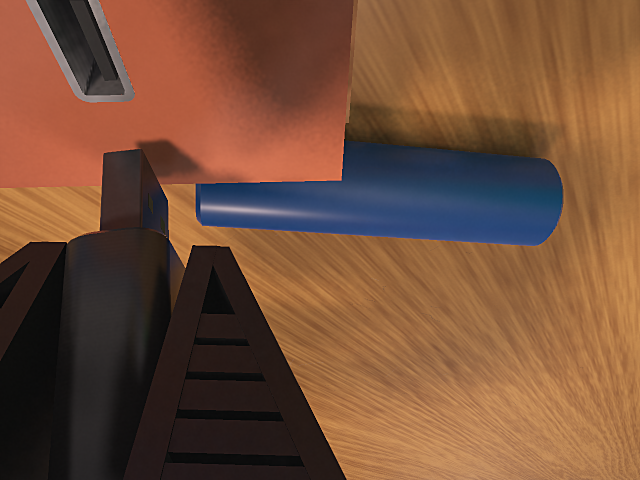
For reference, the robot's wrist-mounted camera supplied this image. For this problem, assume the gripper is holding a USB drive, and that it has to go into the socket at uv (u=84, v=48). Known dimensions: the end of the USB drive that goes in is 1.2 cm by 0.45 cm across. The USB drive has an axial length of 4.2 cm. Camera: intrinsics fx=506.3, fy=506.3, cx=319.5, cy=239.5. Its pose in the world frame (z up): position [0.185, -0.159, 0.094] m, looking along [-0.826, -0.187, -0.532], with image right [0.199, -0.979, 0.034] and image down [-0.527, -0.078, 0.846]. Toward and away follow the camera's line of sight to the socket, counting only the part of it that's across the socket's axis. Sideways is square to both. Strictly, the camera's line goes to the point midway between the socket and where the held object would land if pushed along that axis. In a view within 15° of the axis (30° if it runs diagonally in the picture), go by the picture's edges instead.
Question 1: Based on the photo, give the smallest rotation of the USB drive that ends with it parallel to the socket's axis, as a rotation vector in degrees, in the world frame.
[-8, 4, 0]

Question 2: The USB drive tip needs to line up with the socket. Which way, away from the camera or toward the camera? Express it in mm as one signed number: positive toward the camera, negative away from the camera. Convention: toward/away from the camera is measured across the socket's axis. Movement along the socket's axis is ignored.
13.8

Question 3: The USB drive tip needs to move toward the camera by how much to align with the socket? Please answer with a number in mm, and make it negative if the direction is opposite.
13.8

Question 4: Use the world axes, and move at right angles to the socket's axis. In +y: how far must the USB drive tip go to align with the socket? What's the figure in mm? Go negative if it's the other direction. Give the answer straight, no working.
4.4

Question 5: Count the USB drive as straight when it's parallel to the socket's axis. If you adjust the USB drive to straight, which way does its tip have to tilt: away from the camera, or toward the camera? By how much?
Away from the camera, 2 degrees

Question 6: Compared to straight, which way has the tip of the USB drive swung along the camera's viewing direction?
Toward the camera

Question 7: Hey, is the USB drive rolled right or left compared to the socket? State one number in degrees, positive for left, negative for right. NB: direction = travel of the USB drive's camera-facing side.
0

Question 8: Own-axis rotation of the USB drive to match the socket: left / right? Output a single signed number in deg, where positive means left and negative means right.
0

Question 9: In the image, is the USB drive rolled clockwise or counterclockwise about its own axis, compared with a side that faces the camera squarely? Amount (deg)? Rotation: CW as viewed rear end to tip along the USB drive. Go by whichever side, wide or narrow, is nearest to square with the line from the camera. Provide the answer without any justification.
Counterclockwise, 17°

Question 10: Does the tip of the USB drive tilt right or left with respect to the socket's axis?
Left

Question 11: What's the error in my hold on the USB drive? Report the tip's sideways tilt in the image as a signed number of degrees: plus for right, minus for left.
-9°

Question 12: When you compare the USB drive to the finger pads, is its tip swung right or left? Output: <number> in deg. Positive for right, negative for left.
-10
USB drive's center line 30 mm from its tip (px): (135,428)
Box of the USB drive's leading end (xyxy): [102, 146, 168, 204]
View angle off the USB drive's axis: 56°
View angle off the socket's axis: 42°
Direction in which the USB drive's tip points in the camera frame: [-0.15, -0.89, 0.44]
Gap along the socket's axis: 3.8 mm
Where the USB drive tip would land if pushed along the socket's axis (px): (142,155)
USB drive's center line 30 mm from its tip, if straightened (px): (88,426)
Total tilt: 9°
